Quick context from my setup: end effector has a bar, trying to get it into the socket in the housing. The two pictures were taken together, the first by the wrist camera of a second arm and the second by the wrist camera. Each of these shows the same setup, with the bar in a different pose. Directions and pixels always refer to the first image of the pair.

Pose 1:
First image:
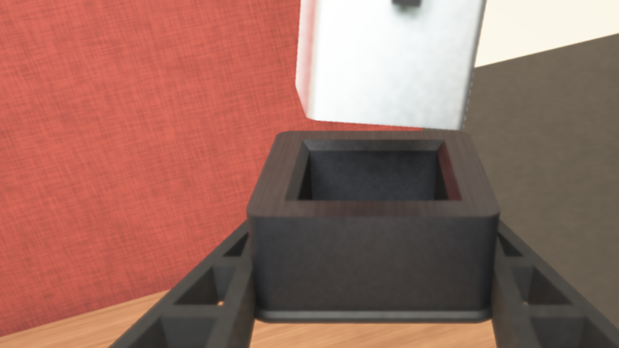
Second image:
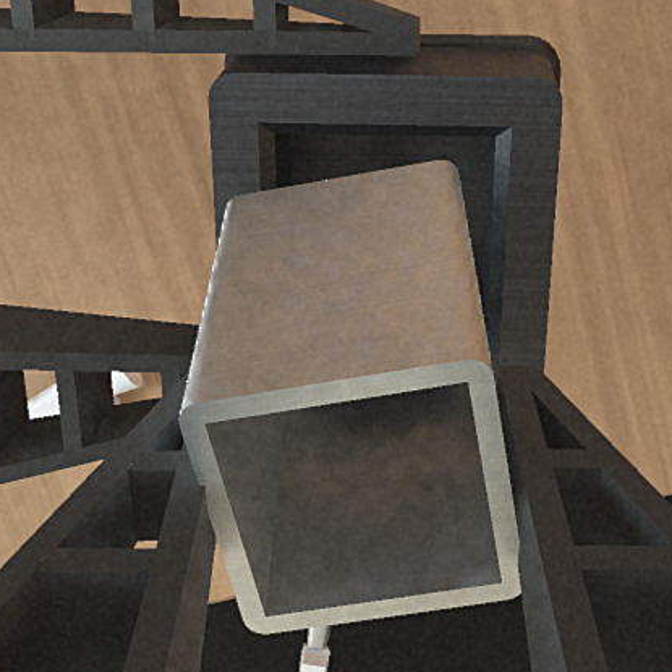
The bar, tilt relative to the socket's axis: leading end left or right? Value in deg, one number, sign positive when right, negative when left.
-7
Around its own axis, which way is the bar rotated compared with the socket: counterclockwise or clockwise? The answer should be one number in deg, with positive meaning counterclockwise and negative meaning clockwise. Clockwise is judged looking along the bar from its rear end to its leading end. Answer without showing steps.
10
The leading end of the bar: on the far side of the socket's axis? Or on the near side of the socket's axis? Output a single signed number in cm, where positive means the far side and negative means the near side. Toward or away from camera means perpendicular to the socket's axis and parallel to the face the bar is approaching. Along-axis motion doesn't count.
-0.23
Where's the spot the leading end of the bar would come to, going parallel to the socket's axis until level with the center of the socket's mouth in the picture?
[373, 170]

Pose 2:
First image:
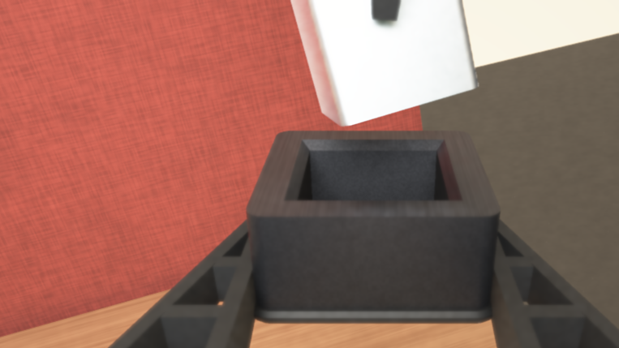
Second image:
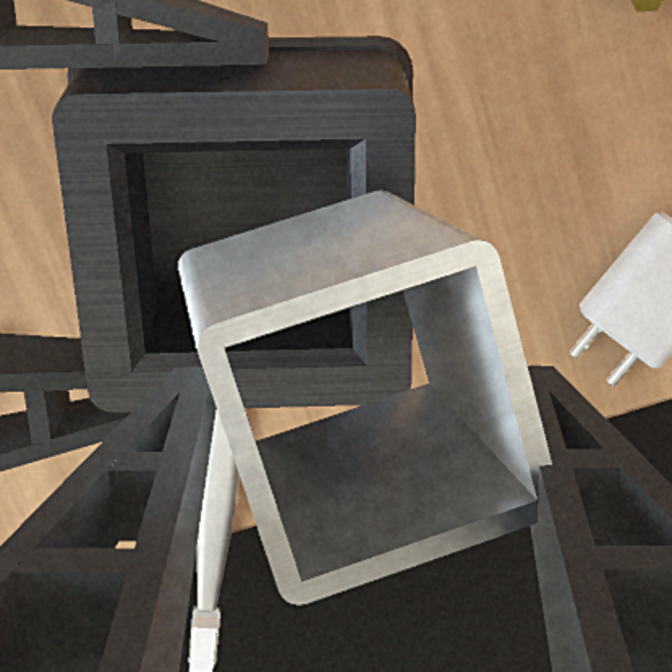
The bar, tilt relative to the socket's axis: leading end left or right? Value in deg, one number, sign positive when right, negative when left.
14
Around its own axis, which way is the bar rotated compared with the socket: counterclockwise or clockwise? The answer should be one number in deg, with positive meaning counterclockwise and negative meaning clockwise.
14
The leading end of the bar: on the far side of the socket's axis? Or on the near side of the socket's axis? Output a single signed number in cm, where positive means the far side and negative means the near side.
1.01
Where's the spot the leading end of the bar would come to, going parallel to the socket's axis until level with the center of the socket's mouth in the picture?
[393, 150]

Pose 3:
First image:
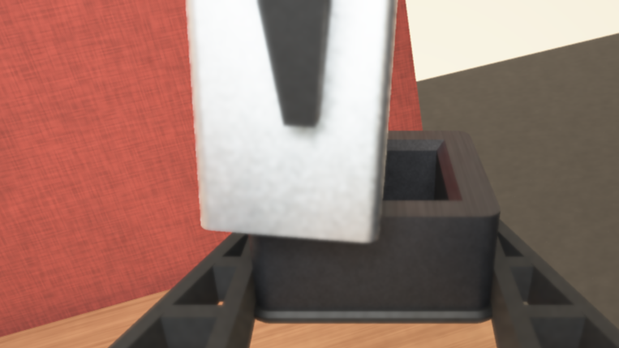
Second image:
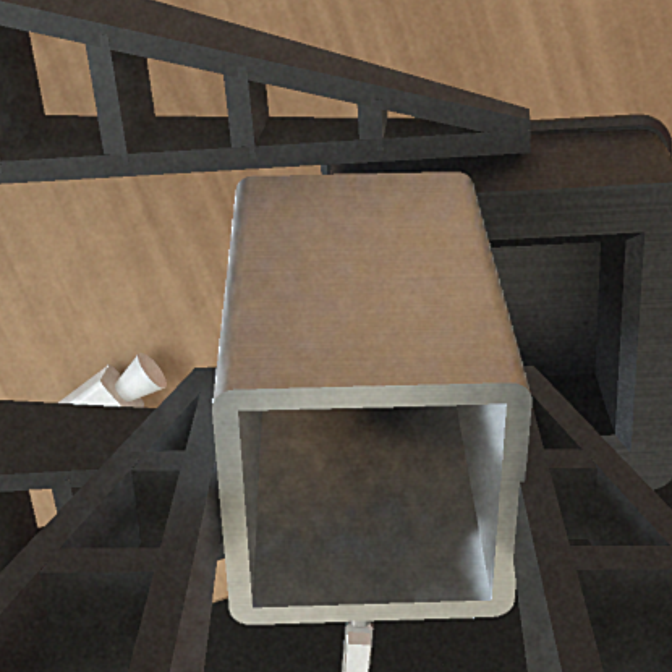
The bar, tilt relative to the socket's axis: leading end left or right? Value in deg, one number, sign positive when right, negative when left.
-4
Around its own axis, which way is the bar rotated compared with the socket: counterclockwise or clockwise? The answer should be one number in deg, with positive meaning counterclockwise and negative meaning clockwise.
-3
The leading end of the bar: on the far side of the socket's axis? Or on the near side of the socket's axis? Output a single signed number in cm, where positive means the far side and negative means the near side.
-1.99
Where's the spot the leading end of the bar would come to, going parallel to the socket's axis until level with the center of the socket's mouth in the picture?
[302, 208]

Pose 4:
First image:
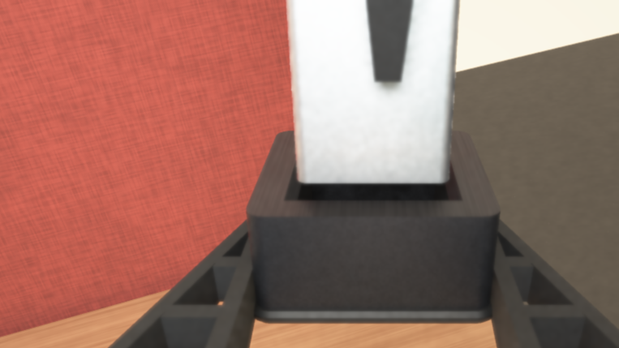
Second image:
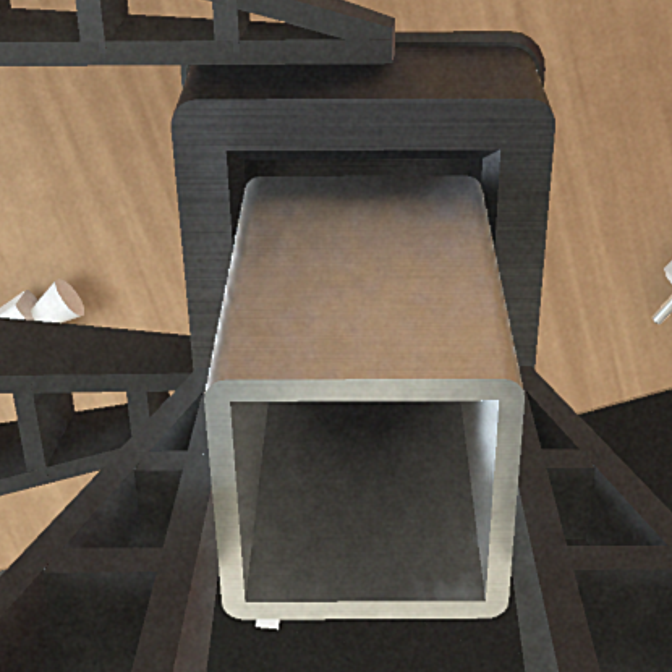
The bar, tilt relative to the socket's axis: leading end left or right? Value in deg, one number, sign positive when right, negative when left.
0
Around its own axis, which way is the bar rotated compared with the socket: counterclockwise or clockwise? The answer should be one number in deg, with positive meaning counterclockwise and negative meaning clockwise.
0
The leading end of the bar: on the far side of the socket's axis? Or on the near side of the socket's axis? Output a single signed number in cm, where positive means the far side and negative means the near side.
0.00
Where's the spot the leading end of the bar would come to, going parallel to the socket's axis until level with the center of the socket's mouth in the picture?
[373, 166]

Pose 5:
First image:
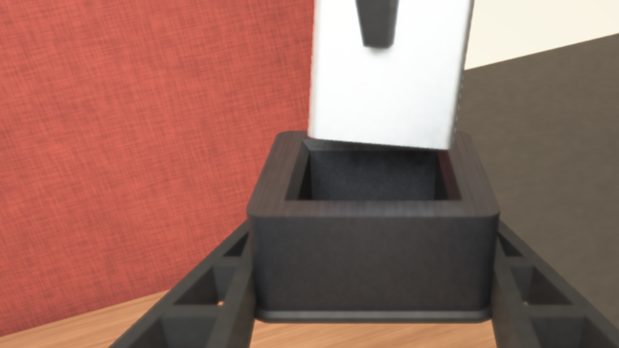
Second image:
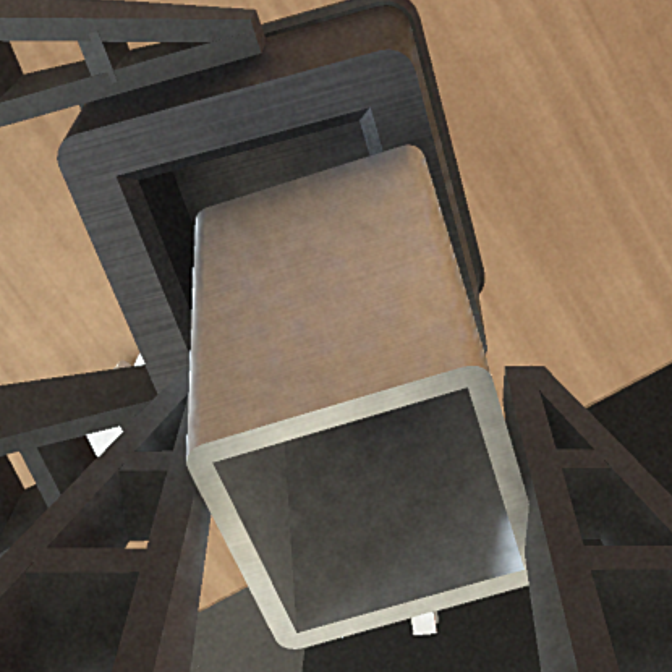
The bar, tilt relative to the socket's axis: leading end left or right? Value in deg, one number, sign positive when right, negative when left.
-5
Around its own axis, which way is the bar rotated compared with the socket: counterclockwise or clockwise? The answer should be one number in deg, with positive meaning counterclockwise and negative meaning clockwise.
1
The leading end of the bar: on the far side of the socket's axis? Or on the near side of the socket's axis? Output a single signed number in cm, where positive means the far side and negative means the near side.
0.80
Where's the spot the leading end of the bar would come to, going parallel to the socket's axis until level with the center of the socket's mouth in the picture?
[378, 153]

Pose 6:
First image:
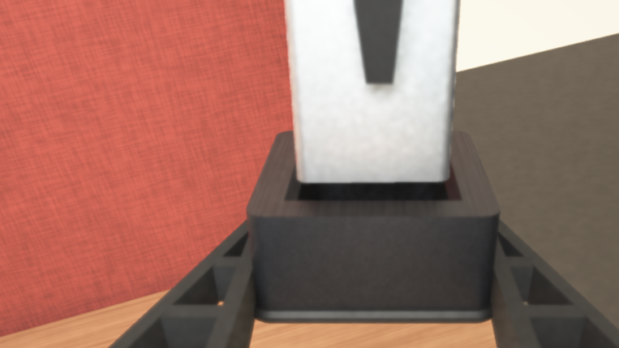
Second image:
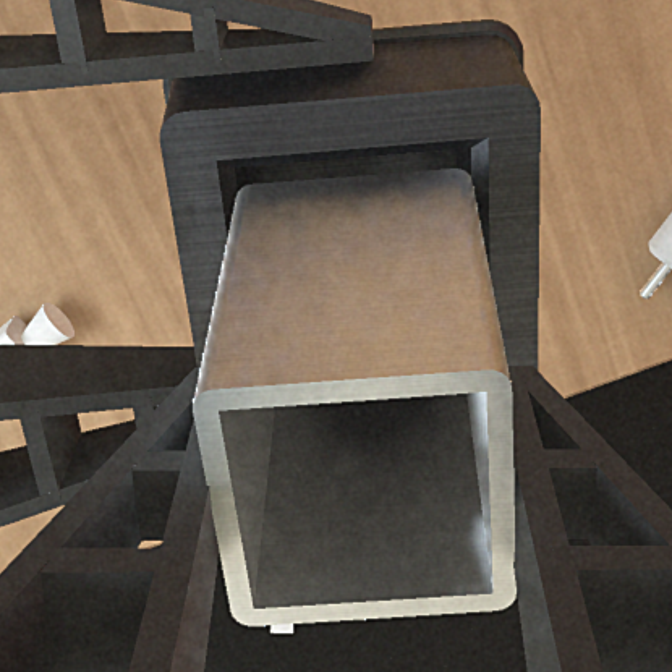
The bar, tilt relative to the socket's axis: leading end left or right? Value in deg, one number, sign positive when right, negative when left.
0
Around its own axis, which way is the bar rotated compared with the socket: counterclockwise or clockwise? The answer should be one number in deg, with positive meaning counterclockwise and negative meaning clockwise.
1
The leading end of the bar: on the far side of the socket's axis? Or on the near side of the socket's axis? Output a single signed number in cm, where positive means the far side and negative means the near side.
-0.01
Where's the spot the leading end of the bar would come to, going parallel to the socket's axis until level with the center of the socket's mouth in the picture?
[372, 166]
